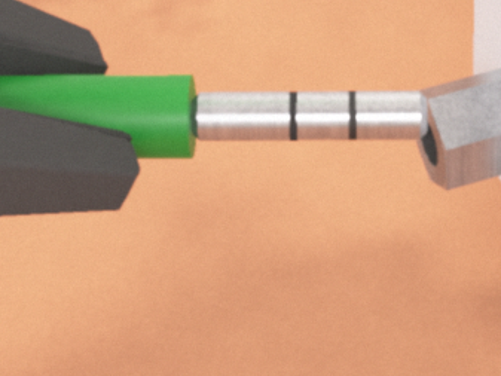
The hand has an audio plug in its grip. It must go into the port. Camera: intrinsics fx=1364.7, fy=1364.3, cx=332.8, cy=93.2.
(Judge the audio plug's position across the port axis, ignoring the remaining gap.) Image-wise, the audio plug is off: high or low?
High
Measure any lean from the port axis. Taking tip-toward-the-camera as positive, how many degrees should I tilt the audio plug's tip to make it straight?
-12 degrees
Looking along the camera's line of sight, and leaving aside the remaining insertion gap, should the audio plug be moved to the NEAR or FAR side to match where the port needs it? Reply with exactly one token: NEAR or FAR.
FAR
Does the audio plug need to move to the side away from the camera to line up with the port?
Yes
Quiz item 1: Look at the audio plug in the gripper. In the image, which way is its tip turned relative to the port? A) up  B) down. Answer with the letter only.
B
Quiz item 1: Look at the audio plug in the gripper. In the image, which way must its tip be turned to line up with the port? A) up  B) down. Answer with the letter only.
A
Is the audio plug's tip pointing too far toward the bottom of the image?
Yes
